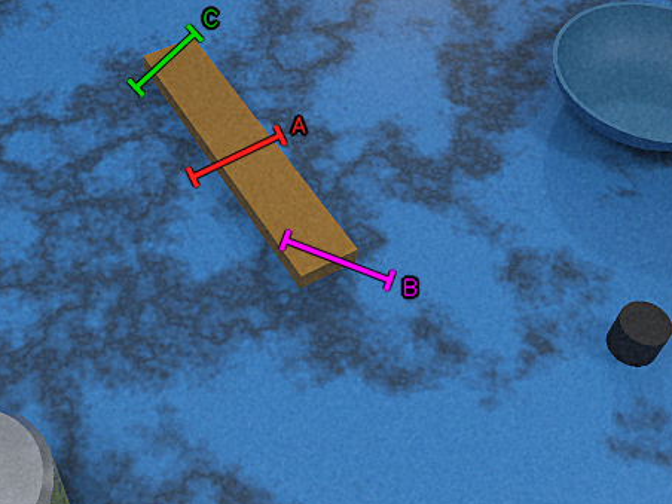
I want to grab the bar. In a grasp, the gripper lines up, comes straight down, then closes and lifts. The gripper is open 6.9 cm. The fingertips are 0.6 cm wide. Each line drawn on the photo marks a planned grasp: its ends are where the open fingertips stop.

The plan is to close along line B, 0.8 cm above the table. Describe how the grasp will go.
A finger hits the bar on the way in.
